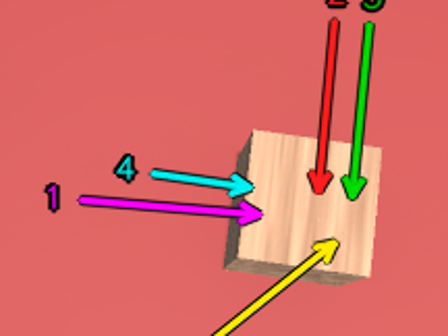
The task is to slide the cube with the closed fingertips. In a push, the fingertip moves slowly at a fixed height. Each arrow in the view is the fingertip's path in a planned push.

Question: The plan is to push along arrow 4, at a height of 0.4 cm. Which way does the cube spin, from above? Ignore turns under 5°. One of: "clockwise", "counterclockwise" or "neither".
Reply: clockwise
